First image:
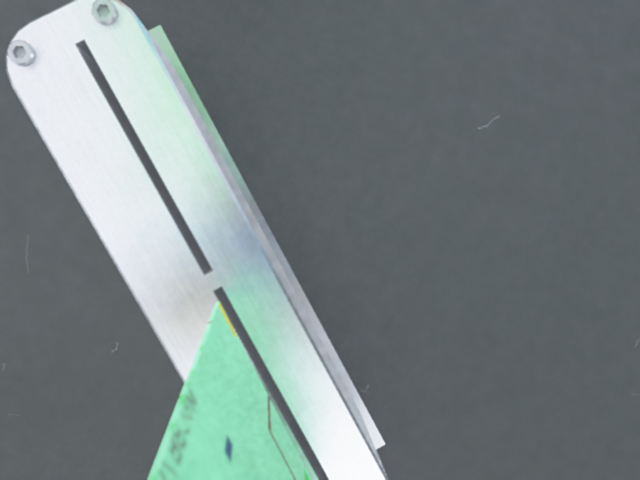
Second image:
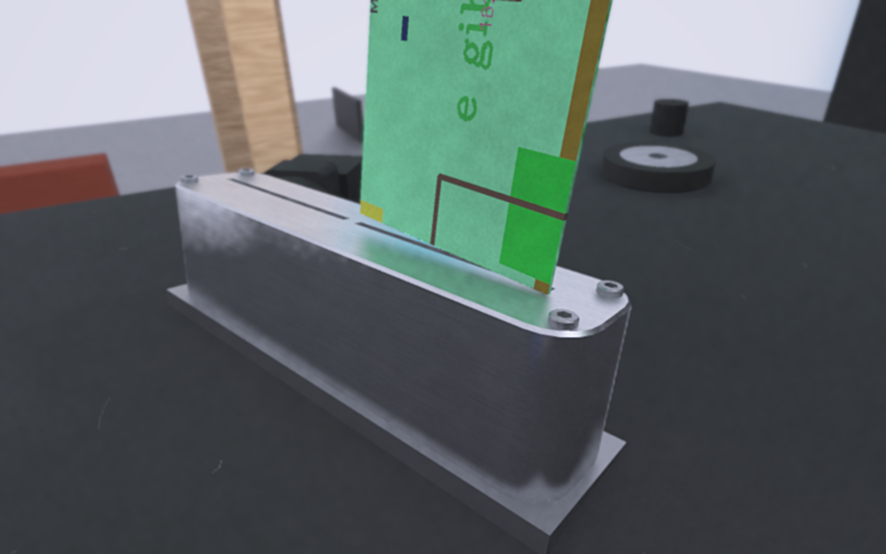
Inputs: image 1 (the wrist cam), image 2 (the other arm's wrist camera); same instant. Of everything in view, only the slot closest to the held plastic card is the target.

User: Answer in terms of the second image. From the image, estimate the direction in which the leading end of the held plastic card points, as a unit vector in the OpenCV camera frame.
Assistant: [-0.11, 0.91, 0.41]

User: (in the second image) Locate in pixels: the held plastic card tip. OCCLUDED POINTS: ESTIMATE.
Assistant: (442, 248)

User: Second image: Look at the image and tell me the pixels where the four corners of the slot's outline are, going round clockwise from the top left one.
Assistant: (354, 223), (361, 222), (555, 288), (549, 291)

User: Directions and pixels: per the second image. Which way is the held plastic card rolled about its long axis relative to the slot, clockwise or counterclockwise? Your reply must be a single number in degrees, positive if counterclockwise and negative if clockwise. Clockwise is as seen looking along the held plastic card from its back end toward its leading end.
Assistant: -2

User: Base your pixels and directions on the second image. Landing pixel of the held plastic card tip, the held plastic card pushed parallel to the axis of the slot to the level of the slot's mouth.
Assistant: (441, 255)

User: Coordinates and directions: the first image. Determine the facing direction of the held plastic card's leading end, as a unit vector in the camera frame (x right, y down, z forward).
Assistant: [-0.11, -0.12, 0.99]

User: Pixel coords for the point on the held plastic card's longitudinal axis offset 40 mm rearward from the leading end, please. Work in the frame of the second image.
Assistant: (465, 48)

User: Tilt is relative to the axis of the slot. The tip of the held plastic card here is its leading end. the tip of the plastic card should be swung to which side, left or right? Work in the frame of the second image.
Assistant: right

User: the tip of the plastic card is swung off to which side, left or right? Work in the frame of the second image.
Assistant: left

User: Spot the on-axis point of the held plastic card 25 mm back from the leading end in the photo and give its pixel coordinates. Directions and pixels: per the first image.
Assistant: (274, 472)

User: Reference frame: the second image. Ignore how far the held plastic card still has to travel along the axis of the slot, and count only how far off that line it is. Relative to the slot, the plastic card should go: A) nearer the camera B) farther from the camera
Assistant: B

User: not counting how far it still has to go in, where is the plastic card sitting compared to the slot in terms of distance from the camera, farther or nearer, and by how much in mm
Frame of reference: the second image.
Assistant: nearer, 2.5 mm

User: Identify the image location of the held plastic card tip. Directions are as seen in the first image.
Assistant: (272, 406)

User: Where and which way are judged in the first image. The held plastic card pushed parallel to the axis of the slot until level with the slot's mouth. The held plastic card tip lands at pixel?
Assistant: (272, 404)

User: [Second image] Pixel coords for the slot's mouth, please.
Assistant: (442, 251)

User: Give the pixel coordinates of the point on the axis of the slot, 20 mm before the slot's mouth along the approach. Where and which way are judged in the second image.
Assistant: (448, 160)

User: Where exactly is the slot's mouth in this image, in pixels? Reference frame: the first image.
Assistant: (276, 394)

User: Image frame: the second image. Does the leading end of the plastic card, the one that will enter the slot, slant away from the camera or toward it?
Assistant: away

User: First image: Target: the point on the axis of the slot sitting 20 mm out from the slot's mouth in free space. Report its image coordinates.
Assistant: (276, 435)

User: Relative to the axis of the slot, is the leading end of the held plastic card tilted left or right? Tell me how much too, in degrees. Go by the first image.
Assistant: Left, 1°

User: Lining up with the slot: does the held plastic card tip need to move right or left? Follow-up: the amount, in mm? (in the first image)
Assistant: Right, 1.0 mm

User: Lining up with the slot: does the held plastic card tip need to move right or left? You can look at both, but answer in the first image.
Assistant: Right
